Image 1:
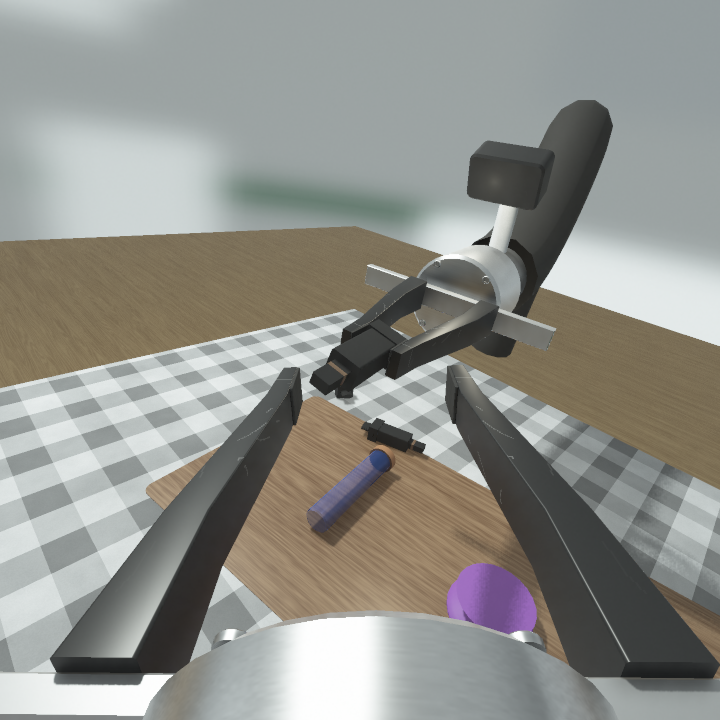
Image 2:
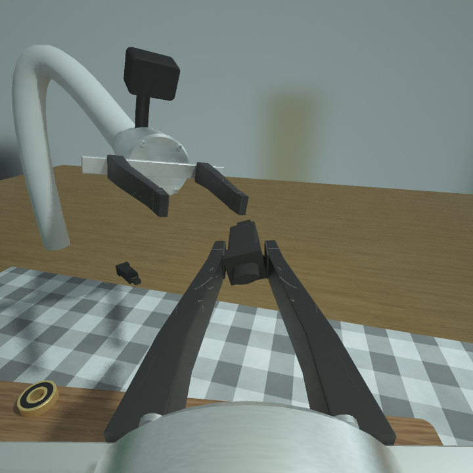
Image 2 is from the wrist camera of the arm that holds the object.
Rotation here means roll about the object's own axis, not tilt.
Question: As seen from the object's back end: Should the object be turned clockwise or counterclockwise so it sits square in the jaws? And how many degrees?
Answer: 14° clockwise

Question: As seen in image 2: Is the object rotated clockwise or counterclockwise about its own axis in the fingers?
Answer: Counterclockwise

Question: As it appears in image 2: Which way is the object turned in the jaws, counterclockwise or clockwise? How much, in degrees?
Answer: 14° counterclockwise

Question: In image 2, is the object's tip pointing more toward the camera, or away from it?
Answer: Away
